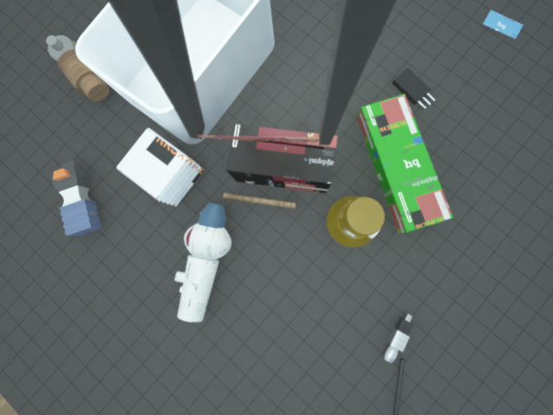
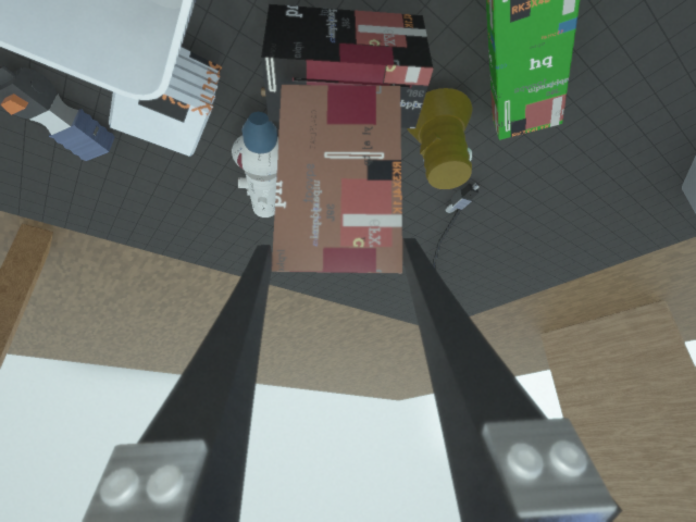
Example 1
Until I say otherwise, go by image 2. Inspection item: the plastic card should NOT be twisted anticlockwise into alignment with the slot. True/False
True

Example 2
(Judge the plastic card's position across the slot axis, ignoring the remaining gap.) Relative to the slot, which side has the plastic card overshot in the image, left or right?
Left

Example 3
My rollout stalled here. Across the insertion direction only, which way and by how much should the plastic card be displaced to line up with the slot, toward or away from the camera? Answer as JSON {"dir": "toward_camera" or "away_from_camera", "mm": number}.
{"dir": "away_from_camera", "mm": 1.1}

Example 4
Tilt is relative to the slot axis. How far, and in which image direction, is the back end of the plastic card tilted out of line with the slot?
2° to the left

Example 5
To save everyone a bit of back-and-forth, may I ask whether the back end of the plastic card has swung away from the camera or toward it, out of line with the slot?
Away

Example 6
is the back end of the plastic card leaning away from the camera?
yes

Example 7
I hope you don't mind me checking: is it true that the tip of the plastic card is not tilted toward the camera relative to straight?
No
